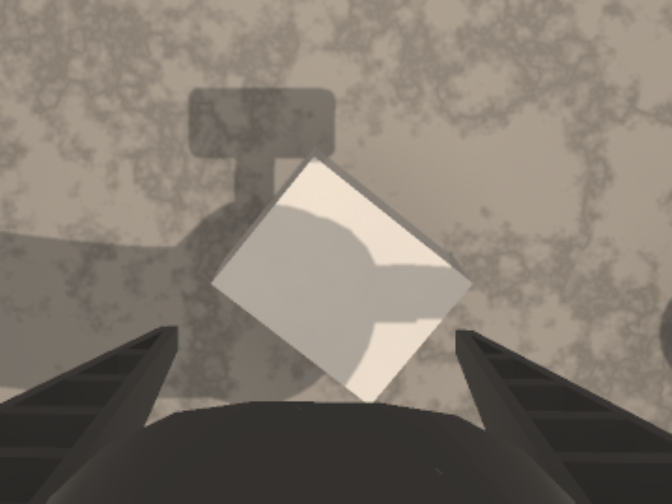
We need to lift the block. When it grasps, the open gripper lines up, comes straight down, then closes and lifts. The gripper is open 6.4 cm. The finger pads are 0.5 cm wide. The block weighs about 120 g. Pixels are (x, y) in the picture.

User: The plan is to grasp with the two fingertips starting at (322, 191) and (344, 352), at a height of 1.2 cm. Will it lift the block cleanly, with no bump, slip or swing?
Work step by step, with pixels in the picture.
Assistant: Way in: a finger hits the block at (344, 386).
Answer: No
